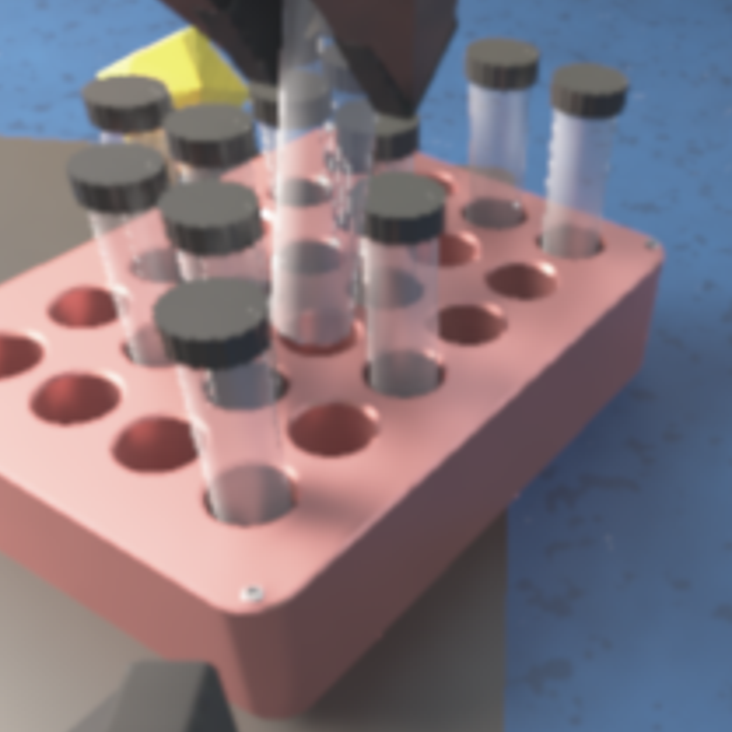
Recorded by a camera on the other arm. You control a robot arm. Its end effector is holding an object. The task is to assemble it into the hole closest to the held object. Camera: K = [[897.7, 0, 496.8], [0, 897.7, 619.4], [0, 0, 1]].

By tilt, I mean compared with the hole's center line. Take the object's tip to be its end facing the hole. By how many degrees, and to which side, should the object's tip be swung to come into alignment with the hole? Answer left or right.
10 degrees, right
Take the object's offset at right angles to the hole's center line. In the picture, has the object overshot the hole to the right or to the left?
It has overshot to the left.
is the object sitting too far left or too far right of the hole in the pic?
too far left
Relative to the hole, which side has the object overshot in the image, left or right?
Left
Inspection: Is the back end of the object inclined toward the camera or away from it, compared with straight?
The back end is inclined 3° toward the camera.
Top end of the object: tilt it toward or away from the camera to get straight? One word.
away
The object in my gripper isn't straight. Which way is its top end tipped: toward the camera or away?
Toward the camera.
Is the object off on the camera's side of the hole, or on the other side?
the other side
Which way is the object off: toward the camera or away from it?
Away from the camera, 2.4 mm.
